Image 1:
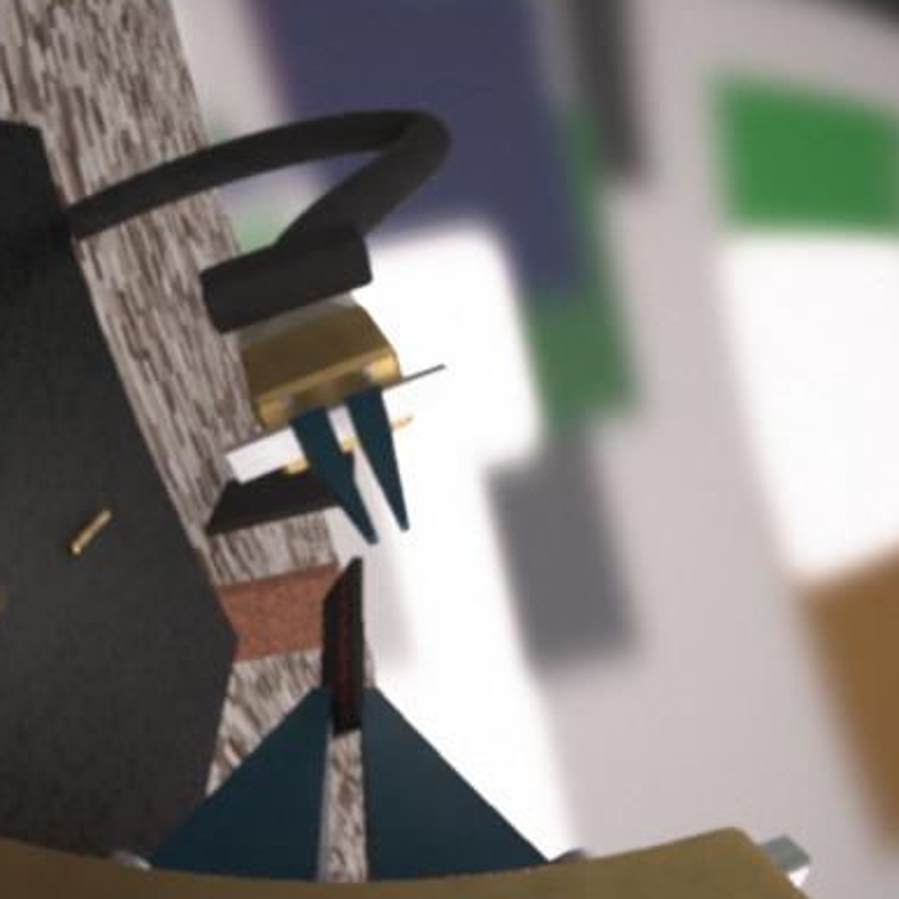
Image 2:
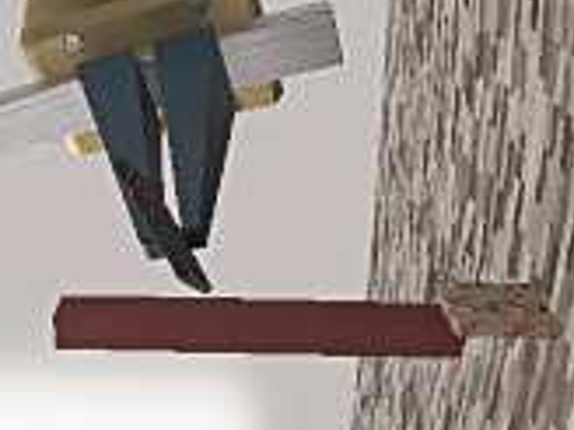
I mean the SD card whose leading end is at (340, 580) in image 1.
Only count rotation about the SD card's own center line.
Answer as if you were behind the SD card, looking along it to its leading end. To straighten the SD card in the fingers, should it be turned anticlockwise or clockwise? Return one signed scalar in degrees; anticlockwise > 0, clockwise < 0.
15.9
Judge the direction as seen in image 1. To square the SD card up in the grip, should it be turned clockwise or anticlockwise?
Anticlockwise
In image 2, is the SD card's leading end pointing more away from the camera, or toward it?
Toward
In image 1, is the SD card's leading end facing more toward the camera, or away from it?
Away
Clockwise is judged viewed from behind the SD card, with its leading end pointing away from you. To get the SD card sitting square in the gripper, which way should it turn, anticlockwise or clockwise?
Anticlockwise
